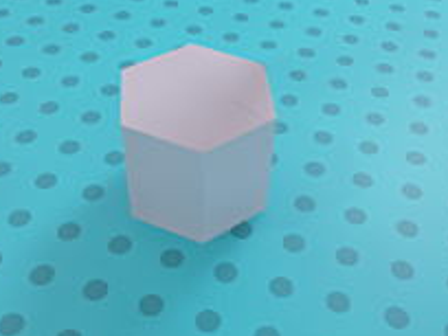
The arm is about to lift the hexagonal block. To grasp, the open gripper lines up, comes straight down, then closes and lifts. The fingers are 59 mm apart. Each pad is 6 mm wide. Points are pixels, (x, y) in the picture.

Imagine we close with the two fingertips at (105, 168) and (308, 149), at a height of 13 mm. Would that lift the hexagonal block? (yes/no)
yes
